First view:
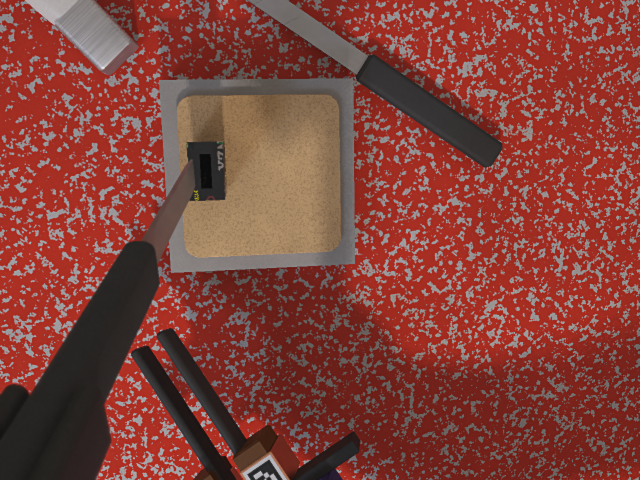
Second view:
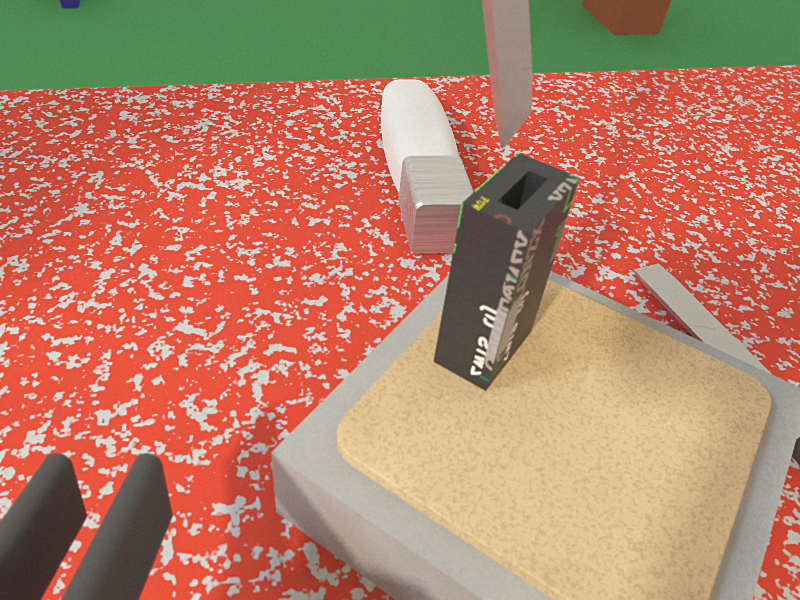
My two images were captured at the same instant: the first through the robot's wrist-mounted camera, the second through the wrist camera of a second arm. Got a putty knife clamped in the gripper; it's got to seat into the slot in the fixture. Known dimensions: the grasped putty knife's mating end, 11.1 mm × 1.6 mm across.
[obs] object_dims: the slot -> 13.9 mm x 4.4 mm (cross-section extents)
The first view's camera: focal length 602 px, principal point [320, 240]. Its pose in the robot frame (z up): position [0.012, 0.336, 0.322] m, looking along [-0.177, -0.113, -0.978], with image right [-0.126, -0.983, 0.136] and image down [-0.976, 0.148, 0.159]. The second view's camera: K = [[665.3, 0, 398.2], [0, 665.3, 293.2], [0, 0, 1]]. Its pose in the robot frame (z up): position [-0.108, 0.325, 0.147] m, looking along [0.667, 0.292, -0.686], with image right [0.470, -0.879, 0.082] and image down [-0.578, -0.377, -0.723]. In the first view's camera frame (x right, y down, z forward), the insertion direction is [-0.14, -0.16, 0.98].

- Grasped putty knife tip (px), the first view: [192, 172]
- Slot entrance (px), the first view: [205, 171]
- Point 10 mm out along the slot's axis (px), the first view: [204, 172]
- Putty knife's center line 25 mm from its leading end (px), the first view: [179, 197]
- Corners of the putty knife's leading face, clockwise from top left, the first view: [190, 159], [192, 159], [195, 185], [193, 185]
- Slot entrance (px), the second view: [523, 189]
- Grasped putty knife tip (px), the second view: [516, 128]
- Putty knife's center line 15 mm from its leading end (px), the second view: [510, 59]
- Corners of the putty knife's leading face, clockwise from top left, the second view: [527, 110], [531, 111], [504, 147], [500, 146]
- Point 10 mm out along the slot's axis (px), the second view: [534, 144]
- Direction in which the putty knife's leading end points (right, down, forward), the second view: [0.20, 0.59, 0.79]
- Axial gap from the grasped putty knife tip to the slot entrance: 11.5 mm
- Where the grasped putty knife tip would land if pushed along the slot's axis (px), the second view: [504, 180]
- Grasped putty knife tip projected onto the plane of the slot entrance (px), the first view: [194, 171]

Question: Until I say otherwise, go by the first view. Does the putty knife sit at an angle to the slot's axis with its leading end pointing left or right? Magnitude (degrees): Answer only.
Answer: 7 degrees right

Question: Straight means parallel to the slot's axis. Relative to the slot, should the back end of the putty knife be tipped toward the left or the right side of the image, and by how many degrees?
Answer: Toward the right side, 7 degrees

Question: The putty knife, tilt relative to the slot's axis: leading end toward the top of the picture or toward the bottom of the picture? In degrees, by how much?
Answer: 17 degrees up

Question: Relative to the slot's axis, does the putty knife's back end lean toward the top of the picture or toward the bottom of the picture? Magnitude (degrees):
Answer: 17 degrees down

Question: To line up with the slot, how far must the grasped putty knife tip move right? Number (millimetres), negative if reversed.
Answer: +4.3

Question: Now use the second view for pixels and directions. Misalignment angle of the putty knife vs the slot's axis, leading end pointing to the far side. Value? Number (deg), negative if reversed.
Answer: +14

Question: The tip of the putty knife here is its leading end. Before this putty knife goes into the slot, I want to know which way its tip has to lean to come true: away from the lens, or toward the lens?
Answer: Toward the lens
